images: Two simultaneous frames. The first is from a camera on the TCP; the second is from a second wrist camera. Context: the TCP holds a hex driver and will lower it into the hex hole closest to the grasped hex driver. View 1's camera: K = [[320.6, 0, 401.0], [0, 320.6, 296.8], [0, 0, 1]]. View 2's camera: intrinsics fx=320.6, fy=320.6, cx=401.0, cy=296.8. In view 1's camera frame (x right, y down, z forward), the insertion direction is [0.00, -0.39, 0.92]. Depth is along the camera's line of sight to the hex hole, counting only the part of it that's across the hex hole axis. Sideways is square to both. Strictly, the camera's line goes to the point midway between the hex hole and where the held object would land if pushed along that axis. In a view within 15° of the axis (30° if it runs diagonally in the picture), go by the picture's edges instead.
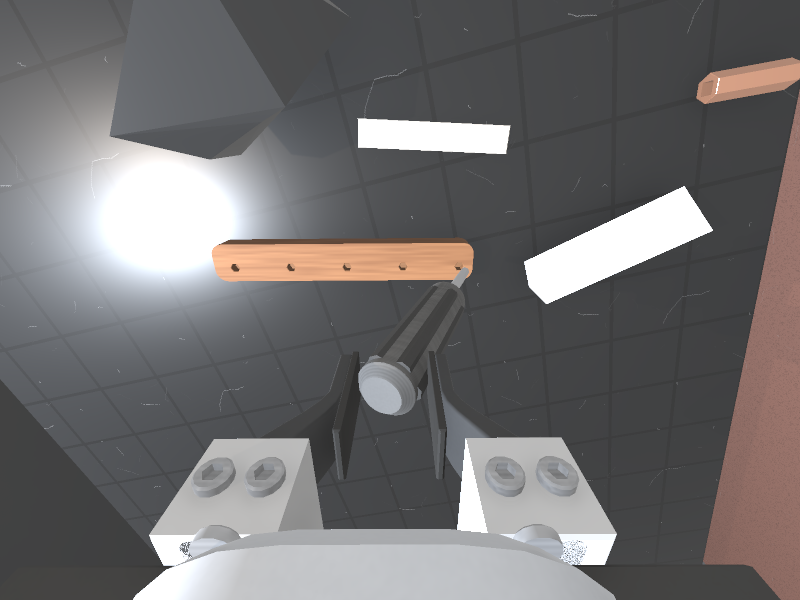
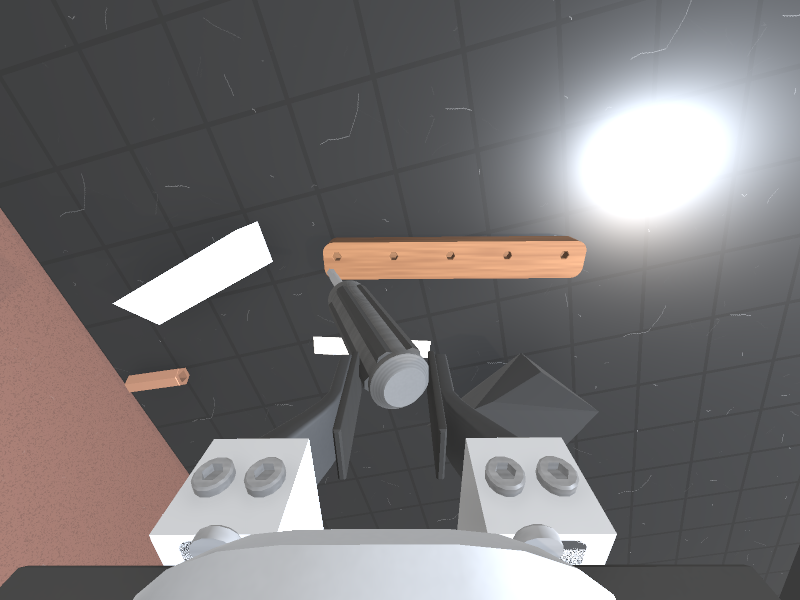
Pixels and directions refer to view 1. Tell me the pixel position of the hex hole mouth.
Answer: [459, 266]
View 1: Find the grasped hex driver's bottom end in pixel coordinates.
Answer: [465, 271]
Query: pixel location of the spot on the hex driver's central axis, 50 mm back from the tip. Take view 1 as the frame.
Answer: [442, 305]
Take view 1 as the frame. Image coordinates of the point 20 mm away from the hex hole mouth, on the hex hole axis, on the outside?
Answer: [465, 276]
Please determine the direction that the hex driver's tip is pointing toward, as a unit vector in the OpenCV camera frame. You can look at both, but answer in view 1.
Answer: [0.37, -0.38, 0.85]
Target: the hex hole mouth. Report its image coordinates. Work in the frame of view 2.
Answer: [336, 256]
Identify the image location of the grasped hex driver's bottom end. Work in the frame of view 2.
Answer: [330, 272]
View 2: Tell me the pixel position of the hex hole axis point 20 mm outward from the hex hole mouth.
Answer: [330, 266]
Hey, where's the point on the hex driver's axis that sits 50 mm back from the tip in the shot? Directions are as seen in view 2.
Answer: [351, 303]
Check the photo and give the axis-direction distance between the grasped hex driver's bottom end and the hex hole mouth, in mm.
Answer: 20.2 mm
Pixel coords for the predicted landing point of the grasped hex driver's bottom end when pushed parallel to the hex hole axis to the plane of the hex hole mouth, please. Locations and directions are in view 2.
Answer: [337, 262]
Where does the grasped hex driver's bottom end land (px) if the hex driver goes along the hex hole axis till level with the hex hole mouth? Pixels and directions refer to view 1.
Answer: [459, 261]
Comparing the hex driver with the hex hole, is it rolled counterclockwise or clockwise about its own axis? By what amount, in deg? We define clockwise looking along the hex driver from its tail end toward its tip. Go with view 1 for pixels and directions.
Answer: Unclear from this view: probably between 30 degrees clockwise and 0 degrees. I'd look again from closer, or from another side.
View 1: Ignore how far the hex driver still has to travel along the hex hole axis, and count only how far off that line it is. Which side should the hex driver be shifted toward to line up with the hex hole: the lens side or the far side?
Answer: the far side
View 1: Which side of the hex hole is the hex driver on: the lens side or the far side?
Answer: the lens side
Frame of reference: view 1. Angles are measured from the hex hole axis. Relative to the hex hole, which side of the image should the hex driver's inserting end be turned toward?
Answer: Left
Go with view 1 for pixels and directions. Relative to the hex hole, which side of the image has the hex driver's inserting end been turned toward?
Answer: Right
